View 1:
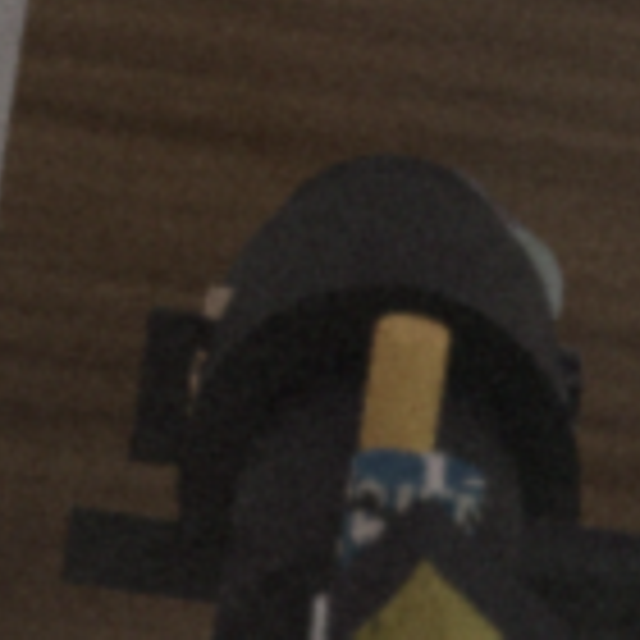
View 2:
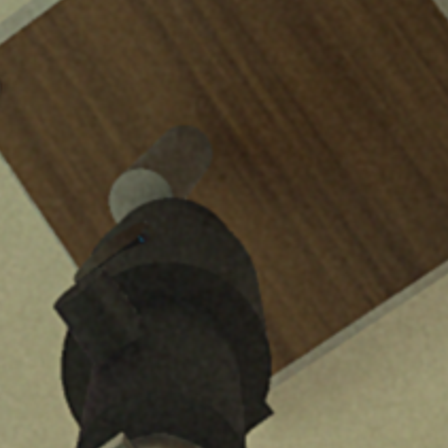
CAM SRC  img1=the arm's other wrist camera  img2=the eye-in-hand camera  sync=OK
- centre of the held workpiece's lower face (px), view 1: (385, 282)
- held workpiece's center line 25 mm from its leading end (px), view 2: (168, 318)
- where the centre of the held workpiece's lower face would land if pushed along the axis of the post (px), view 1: (380, 273)
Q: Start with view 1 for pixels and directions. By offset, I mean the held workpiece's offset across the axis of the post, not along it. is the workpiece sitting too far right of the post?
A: no
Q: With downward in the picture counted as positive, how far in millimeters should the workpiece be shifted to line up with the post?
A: +1.8 mm
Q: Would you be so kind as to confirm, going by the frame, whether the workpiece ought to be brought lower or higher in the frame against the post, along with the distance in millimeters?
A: Lower, 1.8 mm
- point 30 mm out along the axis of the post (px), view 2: (96, 254)
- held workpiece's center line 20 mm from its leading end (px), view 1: (383, 365)
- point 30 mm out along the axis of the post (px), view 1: (564, 367)
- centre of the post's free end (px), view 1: (499, 291)
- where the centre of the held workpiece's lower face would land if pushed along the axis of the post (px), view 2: (176, 257)
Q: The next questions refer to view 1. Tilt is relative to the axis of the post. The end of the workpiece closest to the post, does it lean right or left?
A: It leans right.
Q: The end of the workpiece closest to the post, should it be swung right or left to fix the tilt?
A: It should be swung left.
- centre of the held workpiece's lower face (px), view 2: (171, 265)
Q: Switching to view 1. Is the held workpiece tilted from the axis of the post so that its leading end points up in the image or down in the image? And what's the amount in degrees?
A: 7° up
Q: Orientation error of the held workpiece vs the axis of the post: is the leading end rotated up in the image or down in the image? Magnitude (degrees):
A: 7° up
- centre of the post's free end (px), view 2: (141, 202)
